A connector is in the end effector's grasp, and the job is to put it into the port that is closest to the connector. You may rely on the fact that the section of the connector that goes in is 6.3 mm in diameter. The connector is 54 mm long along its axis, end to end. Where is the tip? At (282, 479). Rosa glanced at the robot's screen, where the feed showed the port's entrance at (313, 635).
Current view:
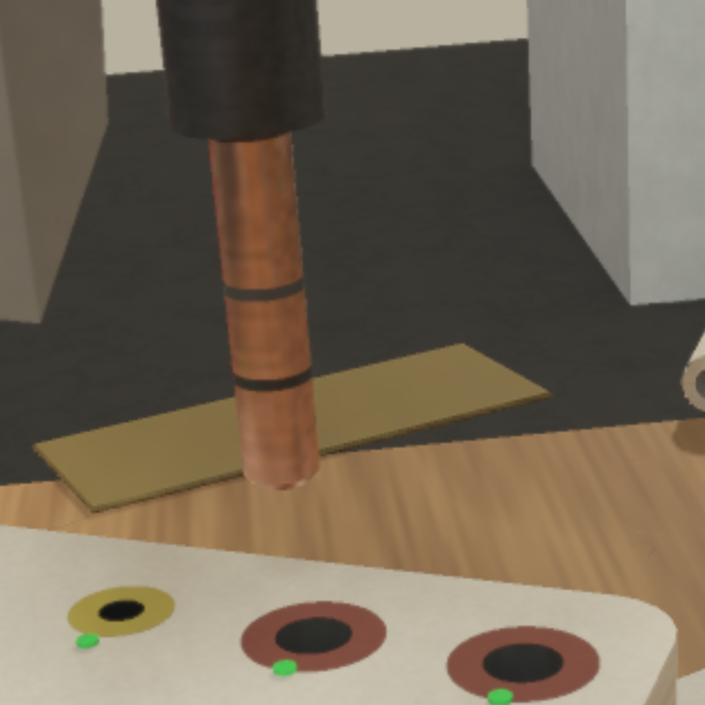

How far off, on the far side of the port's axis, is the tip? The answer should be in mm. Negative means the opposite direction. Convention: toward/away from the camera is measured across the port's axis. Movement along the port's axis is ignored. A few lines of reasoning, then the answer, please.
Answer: Tip at (282, 479), port at (313, 635)
Gap along the axis ≈ 15.5 mm
Pushed straight in, it lands at (298, 644)
Its miss has a component of 7.5 px toward the camera
Scale that way ≈ 5.53 px/mm
Offset = 7.5 / 5.53 = 1.4 mm
Answer: -1.4

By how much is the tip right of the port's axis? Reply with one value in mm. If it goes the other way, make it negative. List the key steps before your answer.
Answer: Tip at (282, 479), port at (313, 635)
Gap along the axis ≈ 15.5 mm
Pushed straight in, it lands at (298, 644)
Its miss has a component of 16.3 px left
Scale that way ≈ 11.64 px/mm
Offset = 16.3 / 11.64 = 1.4 mm
Answer: -1.4

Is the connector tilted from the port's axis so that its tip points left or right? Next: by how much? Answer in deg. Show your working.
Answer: Tip at (282, 479)
30 mm back along its center line: (248, 120)
If it were straight, that would be at (249, 119)
The difference has a component of 1.3 px left
At about 13.12 px/mm, that's 1.3 / 13.12 = 0.1 mm
Its top leans asin(0.1 / 30) = 0° that way
Answer: 0 degrees
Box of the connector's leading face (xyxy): [256, 468, 309, 490]
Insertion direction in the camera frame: [0.07, 0.92, 0.39]
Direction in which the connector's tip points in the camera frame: [0.07, 0.92, 0.39]
